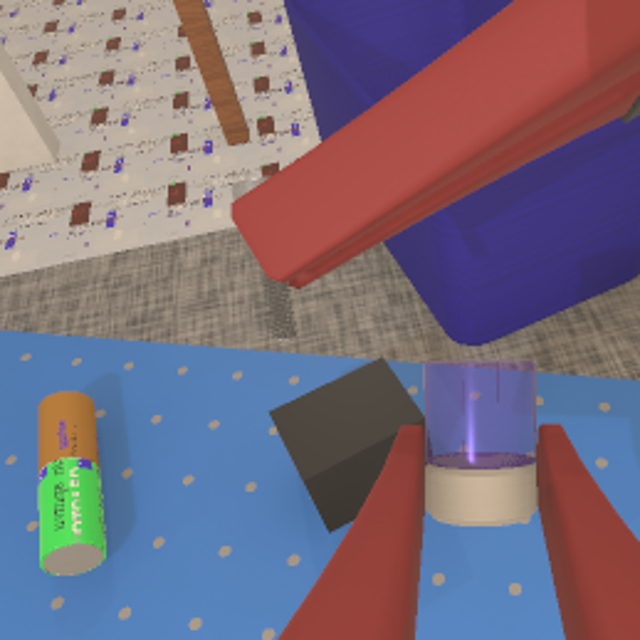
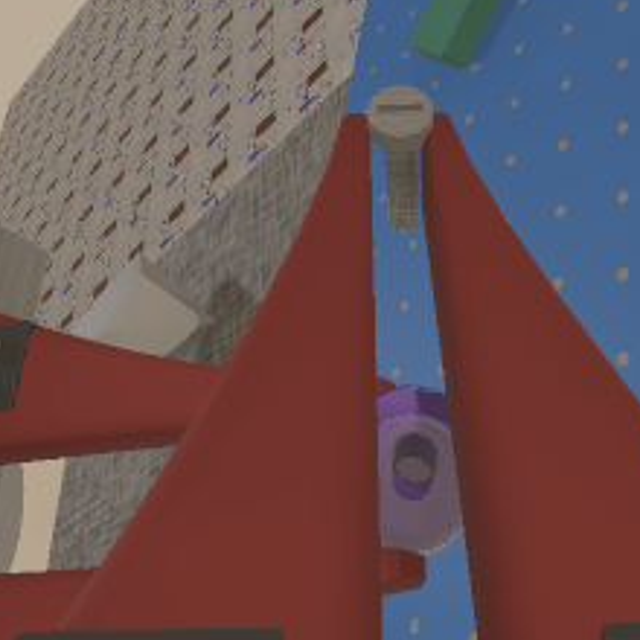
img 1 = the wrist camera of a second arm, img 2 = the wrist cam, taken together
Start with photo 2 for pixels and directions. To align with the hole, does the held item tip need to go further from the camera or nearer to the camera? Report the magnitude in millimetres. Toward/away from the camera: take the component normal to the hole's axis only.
Nearer, 34.4 mm

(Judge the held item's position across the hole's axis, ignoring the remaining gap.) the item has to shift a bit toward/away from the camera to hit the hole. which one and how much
toward, 34.4 mm

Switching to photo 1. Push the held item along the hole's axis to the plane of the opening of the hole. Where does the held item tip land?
(286, 362)

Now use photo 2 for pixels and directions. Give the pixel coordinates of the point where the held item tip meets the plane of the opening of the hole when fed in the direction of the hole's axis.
(403, 231)

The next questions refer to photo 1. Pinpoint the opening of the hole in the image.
(479, 360)

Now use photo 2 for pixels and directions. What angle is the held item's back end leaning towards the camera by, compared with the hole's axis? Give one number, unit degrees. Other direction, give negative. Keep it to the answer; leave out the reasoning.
-9

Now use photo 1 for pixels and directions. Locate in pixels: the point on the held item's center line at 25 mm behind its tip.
(261, 201)

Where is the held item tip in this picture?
(286, 340)

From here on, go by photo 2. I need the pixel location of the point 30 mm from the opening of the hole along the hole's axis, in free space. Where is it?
(424, 404)

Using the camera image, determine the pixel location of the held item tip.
(403, 221)

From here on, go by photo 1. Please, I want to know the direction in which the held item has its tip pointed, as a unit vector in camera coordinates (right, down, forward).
[0.16, 0.99, 0.05]

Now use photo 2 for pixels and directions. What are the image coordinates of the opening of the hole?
(415, 457)

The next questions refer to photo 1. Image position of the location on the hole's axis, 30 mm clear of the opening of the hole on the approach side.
(478, 193)

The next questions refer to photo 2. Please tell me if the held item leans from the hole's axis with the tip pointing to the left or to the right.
Right

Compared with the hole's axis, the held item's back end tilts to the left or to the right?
Left

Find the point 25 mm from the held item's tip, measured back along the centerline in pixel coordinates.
(400, 122)

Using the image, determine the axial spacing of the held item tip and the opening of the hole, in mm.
3.9 mm

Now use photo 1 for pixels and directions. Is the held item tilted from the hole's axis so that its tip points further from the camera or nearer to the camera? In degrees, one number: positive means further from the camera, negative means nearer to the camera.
1
